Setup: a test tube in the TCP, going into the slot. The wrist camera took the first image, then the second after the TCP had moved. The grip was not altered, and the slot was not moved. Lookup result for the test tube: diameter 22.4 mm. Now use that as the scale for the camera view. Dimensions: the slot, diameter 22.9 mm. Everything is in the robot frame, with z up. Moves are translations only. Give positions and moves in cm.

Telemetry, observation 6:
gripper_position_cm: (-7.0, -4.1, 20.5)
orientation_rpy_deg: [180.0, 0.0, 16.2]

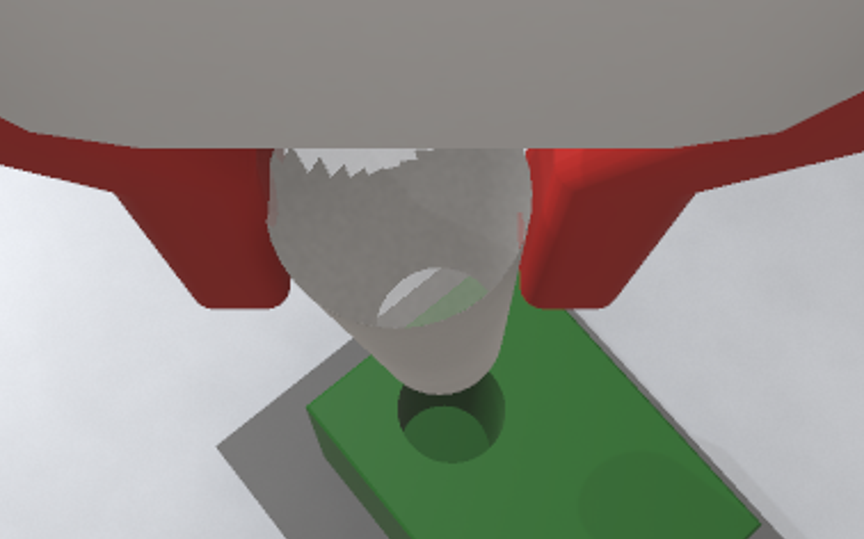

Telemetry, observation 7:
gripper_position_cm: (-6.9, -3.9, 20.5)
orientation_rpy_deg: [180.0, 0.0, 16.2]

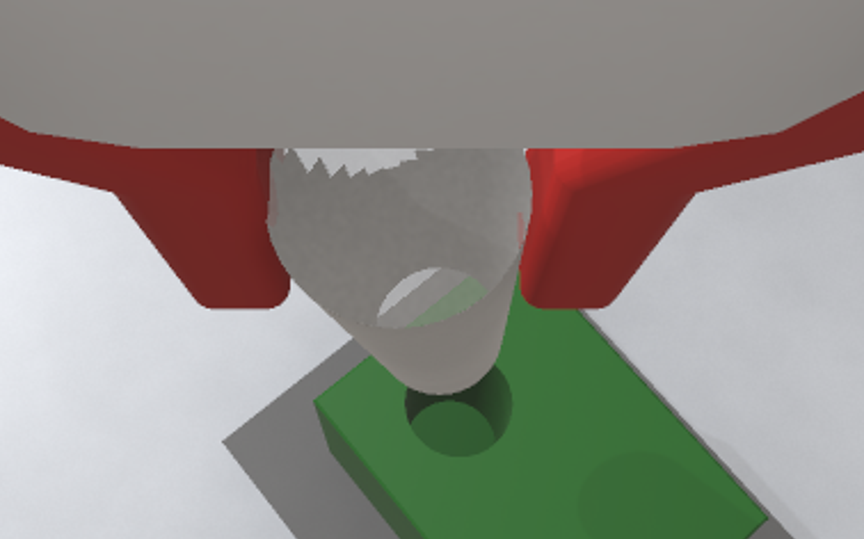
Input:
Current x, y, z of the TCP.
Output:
(-6.9, -3.9, 20.5)
